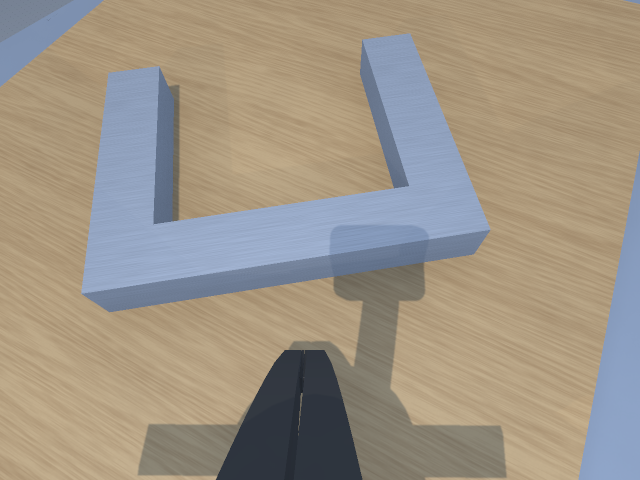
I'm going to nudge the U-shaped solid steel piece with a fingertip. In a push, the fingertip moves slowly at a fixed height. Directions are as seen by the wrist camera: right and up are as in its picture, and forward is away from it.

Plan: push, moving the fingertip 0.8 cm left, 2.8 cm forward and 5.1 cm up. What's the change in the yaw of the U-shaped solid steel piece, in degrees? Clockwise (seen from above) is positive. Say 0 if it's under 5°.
0

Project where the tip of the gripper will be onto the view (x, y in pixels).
(288, 220)

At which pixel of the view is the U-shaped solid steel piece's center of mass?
(280, 181)

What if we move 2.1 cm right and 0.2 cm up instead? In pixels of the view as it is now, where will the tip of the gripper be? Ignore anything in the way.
(362, 352)

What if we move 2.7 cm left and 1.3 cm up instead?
(231, 322)
